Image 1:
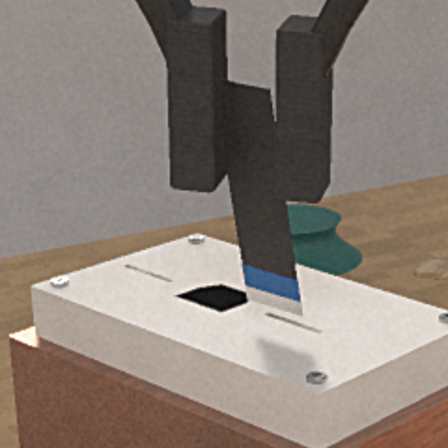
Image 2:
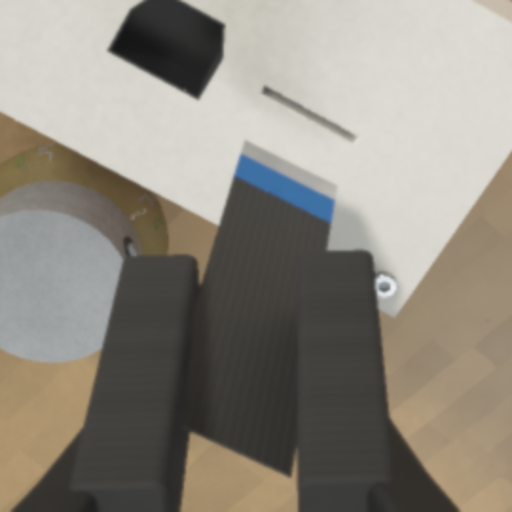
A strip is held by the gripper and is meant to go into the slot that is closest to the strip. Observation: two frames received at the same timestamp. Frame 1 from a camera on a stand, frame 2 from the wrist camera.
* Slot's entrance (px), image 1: (293, 322)
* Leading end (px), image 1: (274, 307)
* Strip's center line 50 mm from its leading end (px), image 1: (245, 118)
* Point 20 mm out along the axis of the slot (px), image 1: (292, 248)
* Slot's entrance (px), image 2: (309, 115)
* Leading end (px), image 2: (290, 164)
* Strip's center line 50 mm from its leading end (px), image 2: (239, 392)
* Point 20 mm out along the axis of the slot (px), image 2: (305, 170)
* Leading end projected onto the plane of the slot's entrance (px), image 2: (292, 147)
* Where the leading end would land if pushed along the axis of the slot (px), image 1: (275, 330)

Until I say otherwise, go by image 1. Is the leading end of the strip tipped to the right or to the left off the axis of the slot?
Right

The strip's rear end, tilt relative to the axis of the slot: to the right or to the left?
Left

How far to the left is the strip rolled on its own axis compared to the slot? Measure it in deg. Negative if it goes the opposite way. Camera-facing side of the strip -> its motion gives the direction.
-2

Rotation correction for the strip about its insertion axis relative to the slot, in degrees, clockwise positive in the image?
+2

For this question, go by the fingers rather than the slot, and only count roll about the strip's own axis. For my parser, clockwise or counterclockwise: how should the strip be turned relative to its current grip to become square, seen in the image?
counterclockwise

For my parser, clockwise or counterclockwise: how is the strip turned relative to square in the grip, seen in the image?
clockwise

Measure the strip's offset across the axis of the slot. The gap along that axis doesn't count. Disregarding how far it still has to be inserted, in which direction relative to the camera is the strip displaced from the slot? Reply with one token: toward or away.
toward

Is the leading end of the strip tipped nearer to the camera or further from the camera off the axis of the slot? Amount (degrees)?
Further, 7°

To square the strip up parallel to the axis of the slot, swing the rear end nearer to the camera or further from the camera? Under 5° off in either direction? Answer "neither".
Further

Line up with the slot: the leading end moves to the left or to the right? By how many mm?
Right, 4.5 mm

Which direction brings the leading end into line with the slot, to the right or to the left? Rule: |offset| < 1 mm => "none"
Right

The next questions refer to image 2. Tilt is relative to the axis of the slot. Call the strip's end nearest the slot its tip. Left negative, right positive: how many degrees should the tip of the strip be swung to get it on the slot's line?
-4°

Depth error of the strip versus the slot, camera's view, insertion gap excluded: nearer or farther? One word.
farther

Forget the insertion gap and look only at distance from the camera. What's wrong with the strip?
Too far from the camera.

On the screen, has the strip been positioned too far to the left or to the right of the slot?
It has been positioned too far to the left.

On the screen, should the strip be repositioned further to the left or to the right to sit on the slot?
It should be repositioned further to the right.
